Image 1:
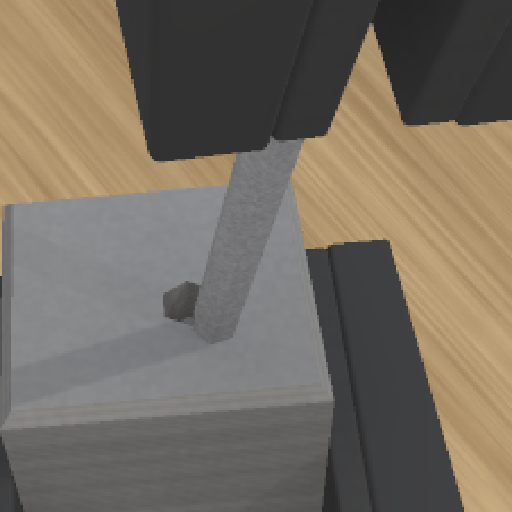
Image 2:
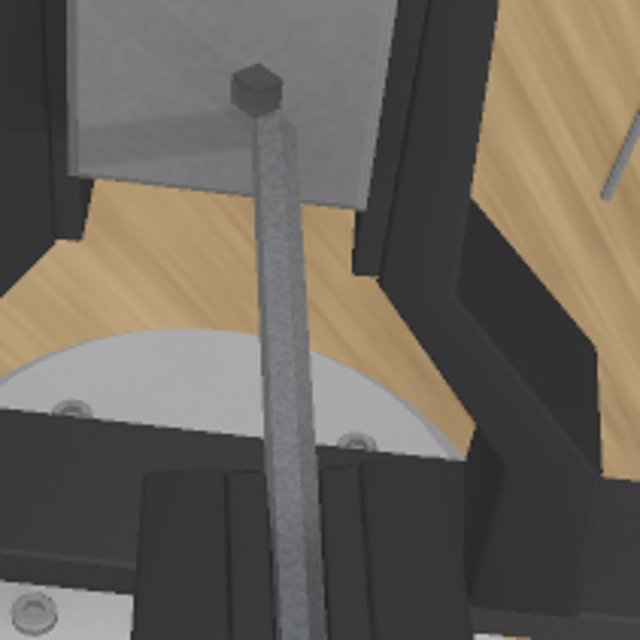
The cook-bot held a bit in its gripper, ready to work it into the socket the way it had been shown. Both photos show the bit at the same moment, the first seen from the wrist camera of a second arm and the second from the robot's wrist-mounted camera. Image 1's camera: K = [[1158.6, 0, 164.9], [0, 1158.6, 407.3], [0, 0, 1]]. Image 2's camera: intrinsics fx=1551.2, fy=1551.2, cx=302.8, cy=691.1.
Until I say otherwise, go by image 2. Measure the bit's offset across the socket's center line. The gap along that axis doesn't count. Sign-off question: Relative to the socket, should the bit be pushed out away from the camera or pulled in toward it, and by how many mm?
In toward the camera, 2.5 mm

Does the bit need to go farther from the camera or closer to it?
Closer to the camera, by 2.5 mm.

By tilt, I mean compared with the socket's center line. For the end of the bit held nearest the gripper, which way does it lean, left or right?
right

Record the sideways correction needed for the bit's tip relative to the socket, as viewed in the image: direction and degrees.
Right, 8°

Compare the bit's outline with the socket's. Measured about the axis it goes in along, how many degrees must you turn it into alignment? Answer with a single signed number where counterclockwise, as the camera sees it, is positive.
+12 degrees

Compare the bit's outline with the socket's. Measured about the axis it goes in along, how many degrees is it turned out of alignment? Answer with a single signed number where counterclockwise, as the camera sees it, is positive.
-12 degrees

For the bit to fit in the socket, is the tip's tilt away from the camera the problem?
No

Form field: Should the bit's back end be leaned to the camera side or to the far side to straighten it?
The back end should be leaned 15° to the camera side.
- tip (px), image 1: (213, 324)
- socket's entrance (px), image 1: (189, 303)
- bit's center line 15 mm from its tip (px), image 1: (246, 219)
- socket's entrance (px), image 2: (256, 91)
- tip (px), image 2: (273, 129)
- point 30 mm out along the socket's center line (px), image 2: (221, 335)
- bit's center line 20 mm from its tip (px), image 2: (284, 348)
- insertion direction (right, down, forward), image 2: [0.05, -0.75, 0.66]
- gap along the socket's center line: 0.5 mm
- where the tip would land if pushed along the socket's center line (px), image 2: (273, 126)
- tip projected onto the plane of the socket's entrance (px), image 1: (213, 328)

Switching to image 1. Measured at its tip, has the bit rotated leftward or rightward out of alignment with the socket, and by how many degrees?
Leftward, 8°

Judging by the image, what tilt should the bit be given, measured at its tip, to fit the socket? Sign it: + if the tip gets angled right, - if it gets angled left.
8°
